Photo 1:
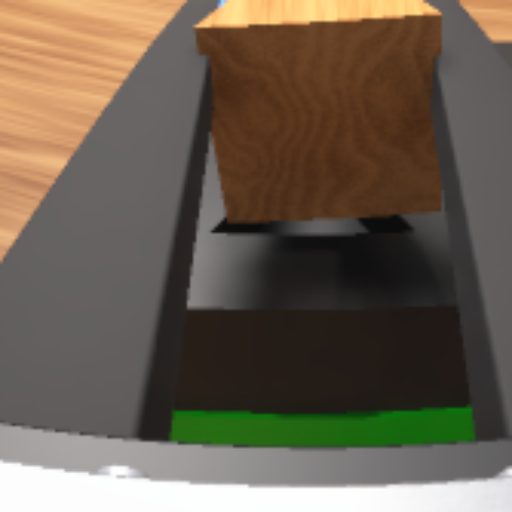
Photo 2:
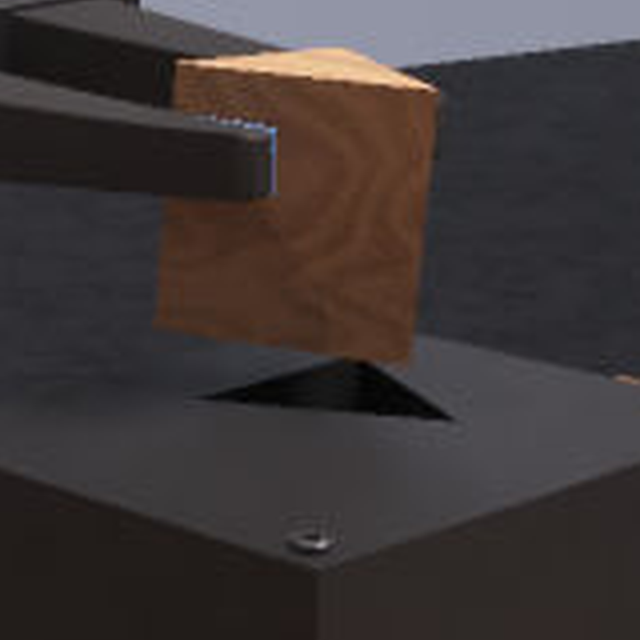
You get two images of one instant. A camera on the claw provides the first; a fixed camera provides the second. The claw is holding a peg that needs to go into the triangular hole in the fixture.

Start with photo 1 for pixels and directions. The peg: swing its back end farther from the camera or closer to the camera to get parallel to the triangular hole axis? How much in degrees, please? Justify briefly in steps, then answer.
If it were straight, the peg would be seen about 45° from end-on
It's seen about 48° from end-on
Its back end leans 48 - 45 = 3° farther from the camera, so its bottom points closer to the camera
Final answer: 3° closer

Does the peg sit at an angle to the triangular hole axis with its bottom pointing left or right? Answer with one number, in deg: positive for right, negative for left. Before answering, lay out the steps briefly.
Bottom at (333, 179)
30 mm back along its center line: (321, 41)
If it were straight, that would be at (334, 46)
The difference has a component of 12.5 px left
At about 6.26 px/mm, that's 12.5 / 6.26 = 2.0 mm
Its back end leans asin(2.0 / 30) = 4° that way, so its bottom points right
Final answer: 4

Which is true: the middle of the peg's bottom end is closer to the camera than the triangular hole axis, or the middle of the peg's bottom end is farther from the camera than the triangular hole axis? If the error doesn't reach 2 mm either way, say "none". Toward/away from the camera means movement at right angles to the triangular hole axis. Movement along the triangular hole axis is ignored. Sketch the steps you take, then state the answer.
Photo 1: bottom at (333, 179), triangular hole at (312, 193)
Photo 2: bottom at (292, 332), triangular hole at (336, 390)
Let g be the gap along the axis, d the offset away from photo 1's camera, and s the offset to the right in photo 1
s ≈ 3.9 mm
In photo 1 it looks 2.6 mm out along the axis: 0.7 g + 0.71 d - 0.01 s = 2.6
In photo 2 it looks 8.4 mm out along the axis: 0.96 g - 0.18 d - 0.22 s = 8.4
Solving: g = 8.7 mm, d = -4.9 mm
Final answer: Closer

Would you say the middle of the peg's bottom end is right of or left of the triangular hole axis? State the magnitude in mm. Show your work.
Bottom at (333, 179), triangular hole at (312, 193)
Gap along the axis ≈ 8.8 mm
Pushed straight in, it lands at (333, 211)
Its miss has a component of 21.0 px right
Scale that way ≈ 5.42 px/mm
Offset = 21.0 / 5.42 = 3.9 mm
Final answer: 3.9 mm right

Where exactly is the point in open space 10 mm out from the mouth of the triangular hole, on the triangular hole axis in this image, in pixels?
(311, 155)

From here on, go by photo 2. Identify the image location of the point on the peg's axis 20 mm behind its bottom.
(304, 201)

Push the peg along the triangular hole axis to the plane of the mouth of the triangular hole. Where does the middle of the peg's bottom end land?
(292, 388)
